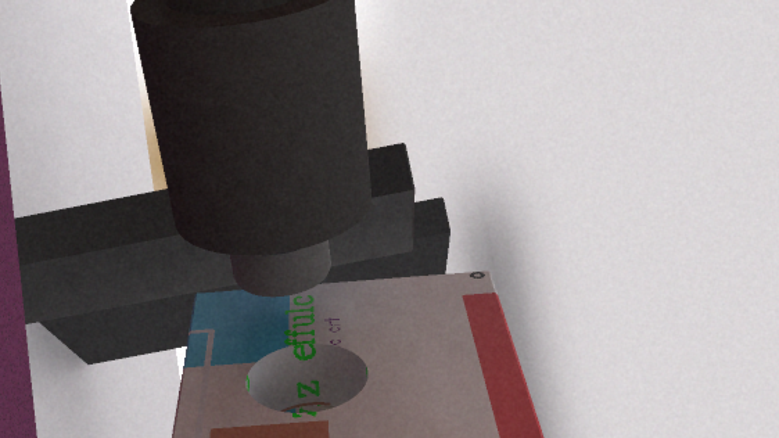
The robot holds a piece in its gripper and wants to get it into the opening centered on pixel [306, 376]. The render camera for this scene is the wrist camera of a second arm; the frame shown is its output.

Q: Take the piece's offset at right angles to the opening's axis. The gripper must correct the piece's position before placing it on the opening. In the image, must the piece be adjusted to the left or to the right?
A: To the right
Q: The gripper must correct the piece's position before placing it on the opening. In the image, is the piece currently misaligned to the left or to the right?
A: To the left
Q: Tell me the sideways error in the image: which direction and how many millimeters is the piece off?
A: Left, 1.0 mm
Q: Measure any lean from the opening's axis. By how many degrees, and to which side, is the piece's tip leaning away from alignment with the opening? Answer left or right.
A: 2 degrees, right
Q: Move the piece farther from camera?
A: No
